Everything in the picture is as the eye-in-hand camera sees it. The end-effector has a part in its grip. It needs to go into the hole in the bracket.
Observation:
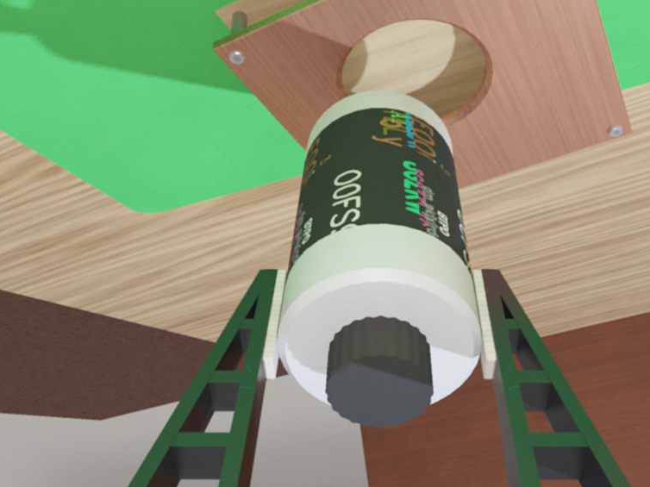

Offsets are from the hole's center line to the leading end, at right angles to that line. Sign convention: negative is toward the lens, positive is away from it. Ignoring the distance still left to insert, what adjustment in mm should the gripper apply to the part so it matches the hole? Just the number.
-8
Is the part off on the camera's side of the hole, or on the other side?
the other side
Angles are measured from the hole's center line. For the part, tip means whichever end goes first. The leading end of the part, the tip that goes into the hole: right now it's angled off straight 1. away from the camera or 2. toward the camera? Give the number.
1
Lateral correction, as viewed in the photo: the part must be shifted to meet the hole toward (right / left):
Right
